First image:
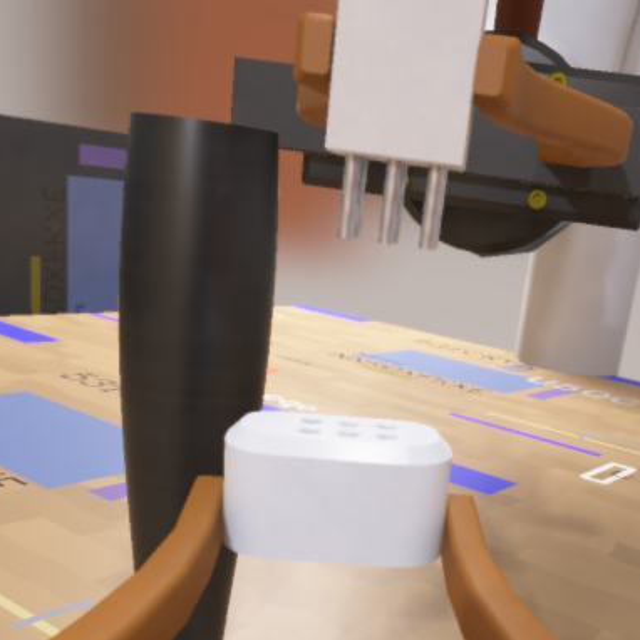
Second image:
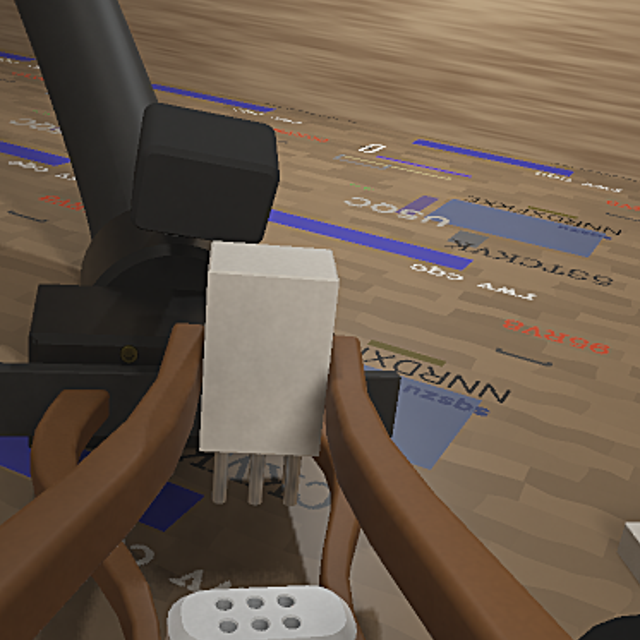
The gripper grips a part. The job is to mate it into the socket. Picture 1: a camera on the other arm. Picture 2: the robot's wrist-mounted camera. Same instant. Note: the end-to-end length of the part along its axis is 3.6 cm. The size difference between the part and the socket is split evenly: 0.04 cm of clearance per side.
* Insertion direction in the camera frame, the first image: [-0.09, 0.94, 0.34]
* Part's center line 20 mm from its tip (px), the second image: (264, 369)
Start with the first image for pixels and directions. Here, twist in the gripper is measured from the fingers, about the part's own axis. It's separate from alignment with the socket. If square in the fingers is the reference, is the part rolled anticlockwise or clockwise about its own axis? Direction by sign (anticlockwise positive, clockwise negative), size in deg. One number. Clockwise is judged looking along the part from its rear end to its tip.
3
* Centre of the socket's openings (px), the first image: (349, 428)
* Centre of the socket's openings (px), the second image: (257, 612)
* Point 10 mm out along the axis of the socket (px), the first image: (354, 354)
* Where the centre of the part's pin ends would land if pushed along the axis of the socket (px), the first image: (372, 427)
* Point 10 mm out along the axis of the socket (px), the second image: (264, 561)
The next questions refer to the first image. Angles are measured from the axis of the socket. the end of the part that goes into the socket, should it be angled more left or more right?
right
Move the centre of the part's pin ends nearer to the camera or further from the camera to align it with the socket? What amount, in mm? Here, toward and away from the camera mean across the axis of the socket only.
Nearer, 2 mm
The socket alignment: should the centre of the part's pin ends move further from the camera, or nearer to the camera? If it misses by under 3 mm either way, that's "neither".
neither
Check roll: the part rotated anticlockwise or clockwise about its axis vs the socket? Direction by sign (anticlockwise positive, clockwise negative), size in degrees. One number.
-9
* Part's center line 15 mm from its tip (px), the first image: (403, 115)
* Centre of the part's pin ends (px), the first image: (388, 242)
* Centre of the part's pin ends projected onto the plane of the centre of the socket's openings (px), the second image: (239, 620)
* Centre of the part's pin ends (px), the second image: (254, 490)
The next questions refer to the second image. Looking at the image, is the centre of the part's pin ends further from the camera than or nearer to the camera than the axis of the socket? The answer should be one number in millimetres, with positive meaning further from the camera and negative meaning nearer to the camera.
-2
